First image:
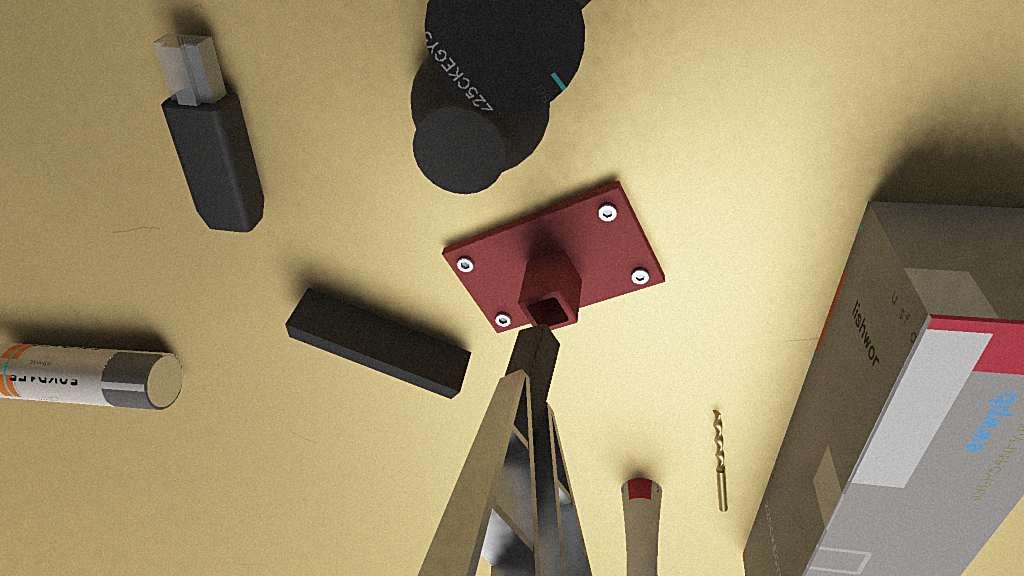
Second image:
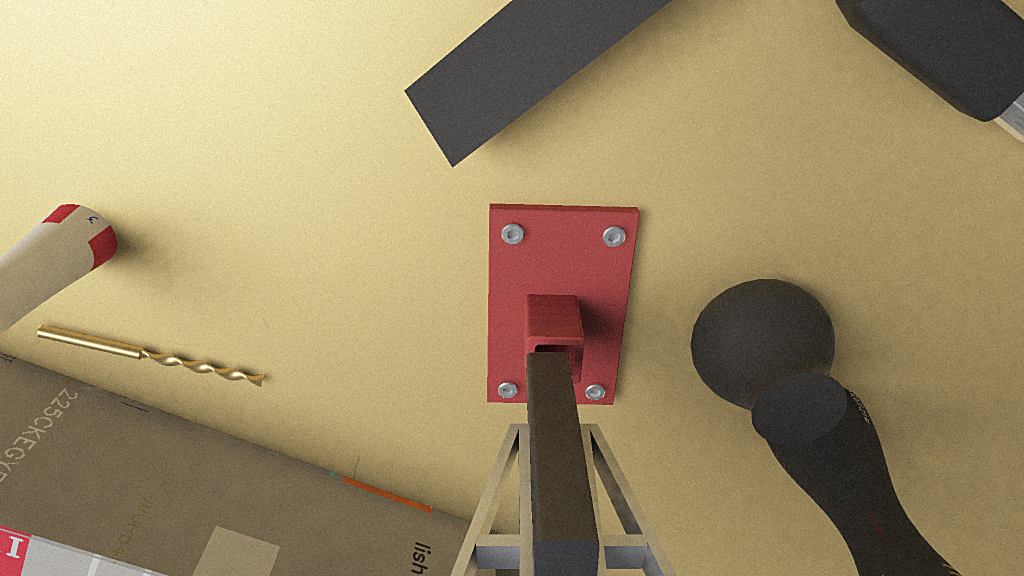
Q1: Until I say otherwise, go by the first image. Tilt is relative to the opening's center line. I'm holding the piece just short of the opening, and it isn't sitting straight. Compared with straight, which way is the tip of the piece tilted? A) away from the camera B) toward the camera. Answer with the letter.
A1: B
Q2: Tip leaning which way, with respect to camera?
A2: Toward the camera.
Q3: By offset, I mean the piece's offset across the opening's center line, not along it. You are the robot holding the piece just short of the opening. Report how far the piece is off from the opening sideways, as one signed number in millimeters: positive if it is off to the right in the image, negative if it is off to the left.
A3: -1.1 mm
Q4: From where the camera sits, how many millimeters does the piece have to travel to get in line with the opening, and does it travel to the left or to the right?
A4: 1.1 mm, to the right
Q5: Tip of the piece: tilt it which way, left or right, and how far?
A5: 4° to the left
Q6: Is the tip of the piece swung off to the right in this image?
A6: Yes.
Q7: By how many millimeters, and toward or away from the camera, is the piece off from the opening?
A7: 3.3 mm away from the camera.
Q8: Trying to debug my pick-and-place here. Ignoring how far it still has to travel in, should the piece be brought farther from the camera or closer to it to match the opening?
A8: Closer
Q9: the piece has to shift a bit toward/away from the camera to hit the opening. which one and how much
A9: toward, 3.3 mm
